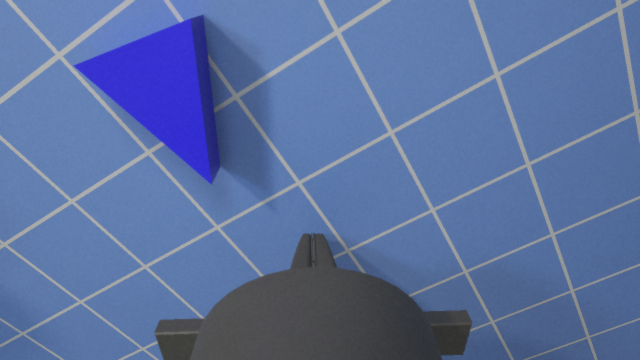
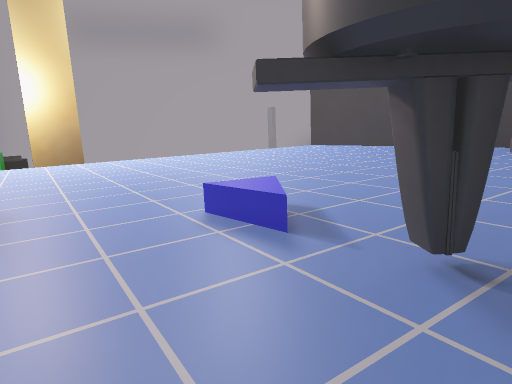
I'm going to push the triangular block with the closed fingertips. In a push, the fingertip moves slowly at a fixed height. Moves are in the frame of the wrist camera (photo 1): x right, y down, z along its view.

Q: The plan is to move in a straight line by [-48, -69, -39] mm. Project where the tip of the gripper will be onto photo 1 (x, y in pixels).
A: [178, 70]

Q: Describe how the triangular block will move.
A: It slides along with almost no turn.

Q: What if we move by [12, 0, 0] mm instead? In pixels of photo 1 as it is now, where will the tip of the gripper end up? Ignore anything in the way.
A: [339, 244]

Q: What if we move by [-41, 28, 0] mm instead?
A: [224, 303]
